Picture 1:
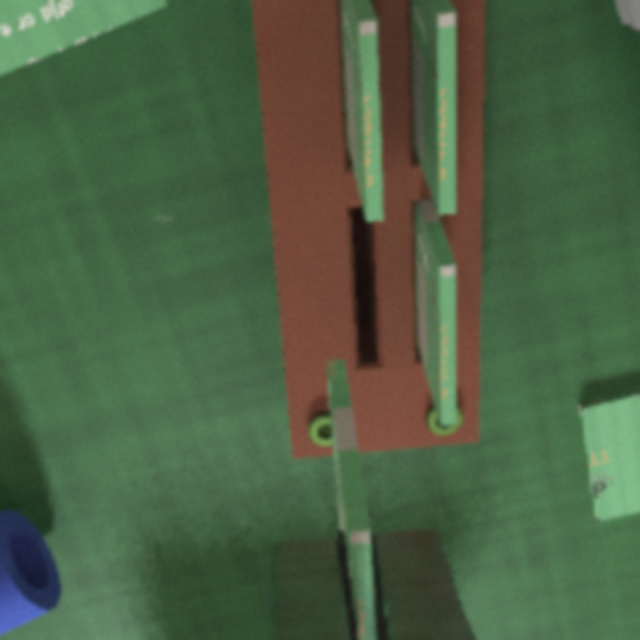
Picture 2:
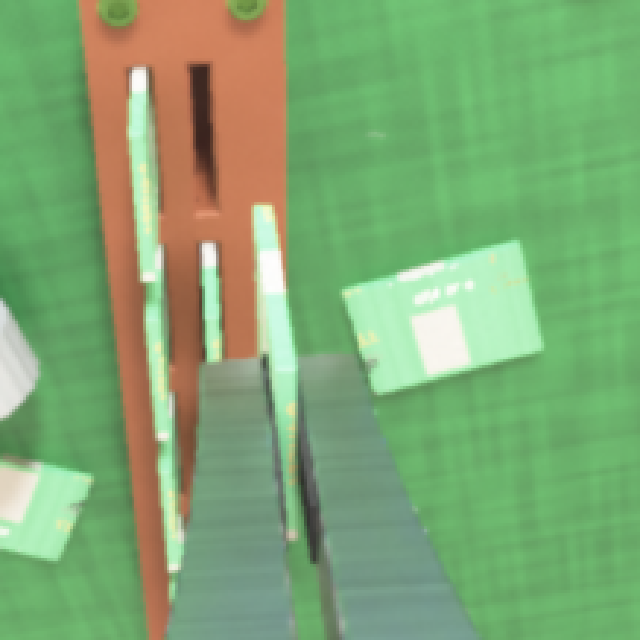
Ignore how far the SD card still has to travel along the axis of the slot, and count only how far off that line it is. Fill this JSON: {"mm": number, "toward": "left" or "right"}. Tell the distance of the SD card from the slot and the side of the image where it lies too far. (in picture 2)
{"mm": 6.8, "toward": "right"}
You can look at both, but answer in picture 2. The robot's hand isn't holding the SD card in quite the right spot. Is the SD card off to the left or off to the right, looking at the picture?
It's off to the right.
